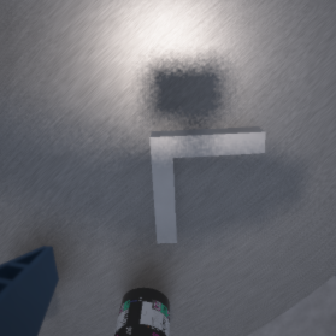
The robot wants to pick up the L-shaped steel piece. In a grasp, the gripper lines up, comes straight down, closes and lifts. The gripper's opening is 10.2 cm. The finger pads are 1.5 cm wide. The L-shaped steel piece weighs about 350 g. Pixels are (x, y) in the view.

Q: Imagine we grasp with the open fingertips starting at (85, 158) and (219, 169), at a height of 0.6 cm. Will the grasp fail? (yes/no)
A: no
